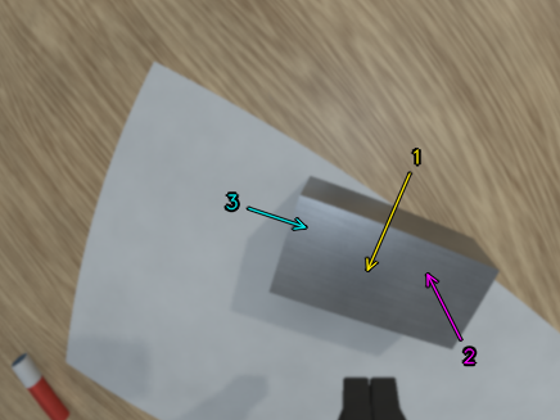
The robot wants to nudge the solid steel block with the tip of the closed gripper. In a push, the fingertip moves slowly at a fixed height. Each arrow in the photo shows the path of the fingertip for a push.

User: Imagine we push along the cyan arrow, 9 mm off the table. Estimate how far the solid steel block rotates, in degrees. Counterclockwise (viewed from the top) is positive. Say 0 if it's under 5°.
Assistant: 0
